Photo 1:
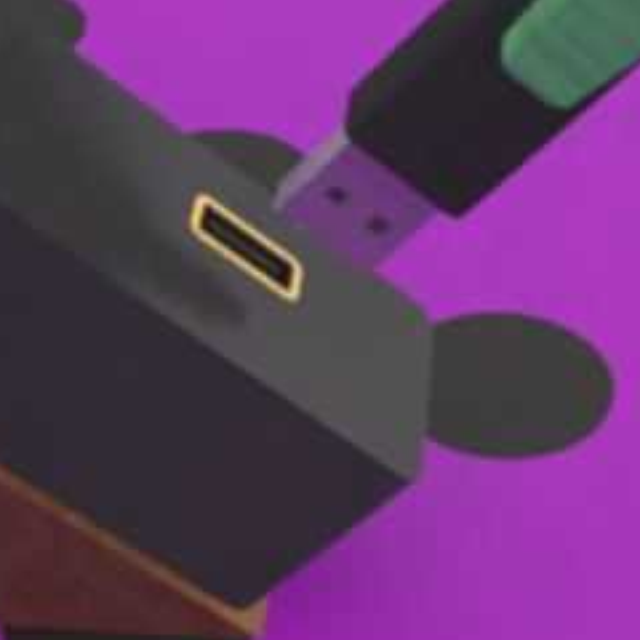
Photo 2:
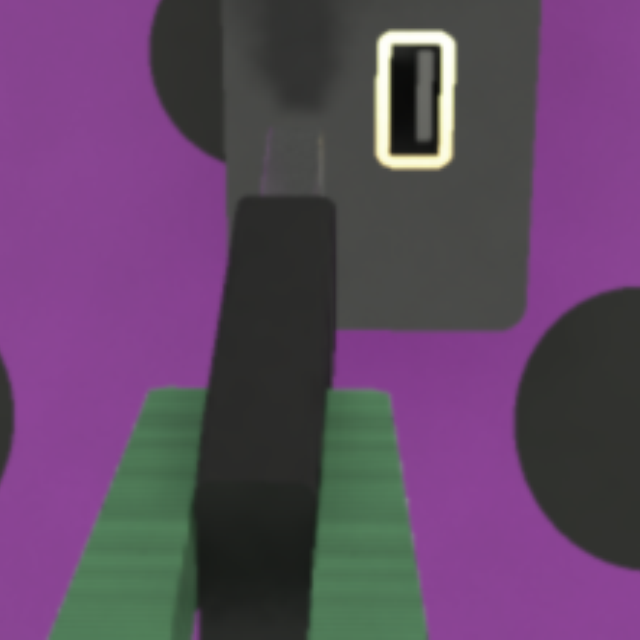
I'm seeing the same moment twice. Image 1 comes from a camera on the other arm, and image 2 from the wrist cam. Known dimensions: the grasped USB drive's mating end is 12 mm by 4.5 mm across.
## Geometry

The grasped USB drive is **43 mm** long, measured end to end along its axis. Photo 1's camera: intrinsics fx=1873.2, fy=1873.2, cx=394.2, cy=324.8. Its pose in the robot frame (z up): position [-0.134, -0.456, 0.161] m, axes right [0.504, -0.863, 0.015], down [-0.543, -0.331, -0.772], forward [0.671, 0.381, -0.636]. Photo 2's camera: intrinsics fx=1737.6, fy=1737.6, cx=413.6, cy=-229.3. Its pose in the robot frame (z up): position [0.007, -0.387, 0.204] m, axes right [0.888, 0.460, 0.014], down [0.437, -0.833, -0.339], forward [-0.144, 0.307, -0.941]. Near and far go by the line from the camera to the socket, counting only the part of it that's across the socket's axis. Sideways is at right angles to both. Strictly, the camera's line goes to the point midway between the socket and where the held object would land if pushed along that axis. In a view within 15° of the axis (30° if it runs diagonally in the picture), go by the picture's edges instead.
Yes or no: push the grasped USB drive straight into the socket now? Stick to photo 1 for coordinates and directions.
No. Move the grasped USB drive 4 mm up in the image and 10 mm away from the camera. Then slide it straight in.
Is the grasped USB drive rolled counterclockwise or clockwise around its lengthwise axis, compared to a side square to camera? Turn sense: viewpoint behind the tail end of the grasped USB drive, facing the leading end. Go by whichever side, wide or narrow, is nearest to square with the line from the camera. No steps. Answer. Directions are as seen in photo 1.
Counterclockwise
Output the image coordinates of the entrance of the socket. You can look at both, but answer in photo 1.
[247, 247]
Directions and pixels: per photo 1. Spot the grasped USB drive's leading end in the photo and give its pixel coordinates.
[322, 230]
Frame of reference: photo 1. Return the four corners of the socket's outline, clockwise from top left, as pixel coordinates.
[204, 200], [294, 265], [290, 294], [197, 229]
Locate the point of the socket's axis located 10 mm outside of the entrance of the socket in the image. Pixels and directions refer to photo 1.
[306, 192]
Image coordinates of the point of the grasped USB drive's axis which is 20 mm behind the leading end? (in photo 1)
[458, 106]
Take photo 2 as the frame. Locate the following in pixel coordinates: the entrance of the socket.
[415, 100]
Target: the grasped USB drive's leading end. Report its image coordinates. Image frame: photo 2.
[296, 185]
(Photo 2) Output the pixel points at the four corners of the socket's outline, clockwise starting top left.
[389, 40], [443, 41], [440, 158], [387, 157]
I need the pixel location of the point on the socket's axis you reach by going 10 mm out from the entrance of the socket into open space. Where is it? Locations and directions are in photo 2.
[415, 160]
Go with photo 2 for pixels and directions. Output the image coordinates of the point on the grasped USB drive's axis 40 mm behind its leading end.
[258, 540]
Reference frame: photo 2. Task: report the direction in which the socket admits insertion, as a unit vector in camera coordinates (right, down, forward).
[0.00, -0.35, 0.94]
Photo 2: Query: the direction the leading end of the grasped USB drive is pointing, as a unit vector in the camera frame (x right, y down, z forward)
[0.00, -0.35, 0.94]
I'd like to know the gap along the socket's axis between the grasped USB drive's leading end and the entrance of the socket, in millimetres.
14 mm
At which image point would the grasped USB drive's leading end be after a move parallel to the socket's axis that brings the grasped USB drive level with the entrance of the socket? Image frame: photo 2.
[305, 100]
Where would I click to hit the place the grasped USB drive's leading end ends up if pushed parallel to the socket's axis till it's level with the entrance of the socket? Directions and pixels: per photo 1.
[235, 309]
